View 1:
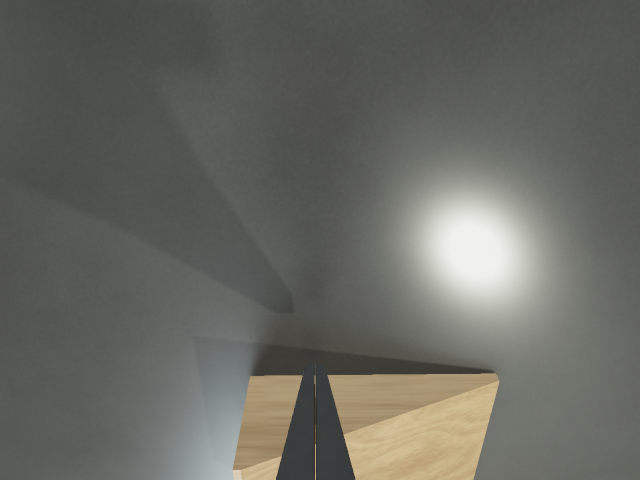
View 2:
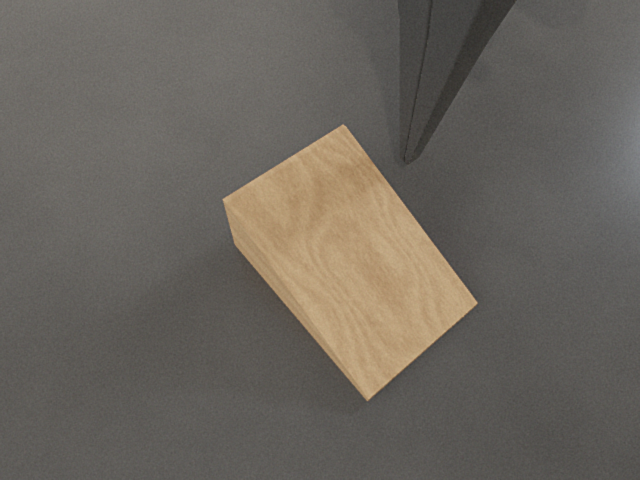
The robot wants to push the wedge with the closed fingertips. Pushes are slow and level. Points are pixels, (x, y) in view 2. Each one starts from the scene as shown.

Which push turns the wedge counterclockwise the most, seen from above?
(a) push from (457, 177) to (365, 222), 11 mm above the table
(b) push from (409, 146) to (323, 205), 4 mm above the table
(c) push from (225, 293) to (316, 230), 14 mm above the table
(b)

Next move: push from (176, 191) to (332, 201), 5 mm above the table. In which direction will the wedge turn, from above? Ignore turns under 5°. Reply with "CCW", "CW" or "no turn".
CW

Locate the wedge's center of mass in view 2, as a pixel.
(334, 241)

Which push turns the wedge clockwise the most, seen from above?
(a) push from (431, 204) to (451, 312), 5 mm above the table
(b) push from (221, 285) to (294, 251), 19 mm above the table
(a)

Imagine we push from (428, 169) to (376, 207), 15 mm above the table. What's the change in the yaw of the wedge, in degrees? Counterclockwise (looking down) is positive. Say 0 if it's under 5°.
0

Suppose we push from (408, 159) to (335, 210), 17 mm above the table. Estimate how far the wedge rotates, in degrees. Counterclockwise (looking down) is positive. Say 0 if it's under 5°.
10
